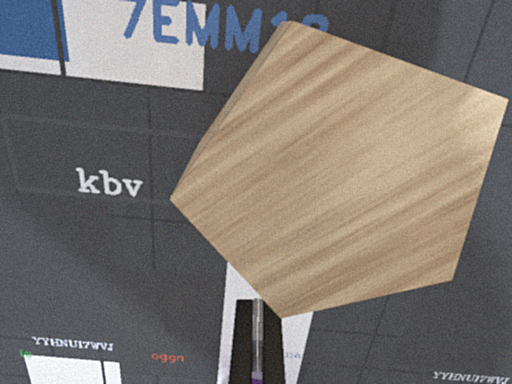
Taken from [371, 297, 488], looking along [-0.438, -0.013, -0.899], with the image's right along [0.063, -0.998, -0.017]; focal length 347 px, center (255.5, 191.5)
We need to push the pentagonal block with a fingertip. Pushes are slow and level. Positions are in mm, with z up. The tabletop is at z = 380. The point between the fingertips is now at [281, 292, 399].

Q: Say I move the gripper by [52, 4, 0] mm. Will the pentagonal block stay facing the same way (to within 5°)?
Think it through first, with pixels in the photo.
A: The push goes from [258, 313] to [254, 175].
In the photo, it goes mostly up.
The center of mass is at [323, 166].
The push's line passes left of the center of mass.
Pushing up, left of the center of mass, turns it clockwise.
Answer: No.

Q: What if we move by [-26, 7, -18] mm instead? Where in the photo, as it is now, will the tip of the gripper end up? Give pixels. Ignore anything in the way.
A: [238, 327]
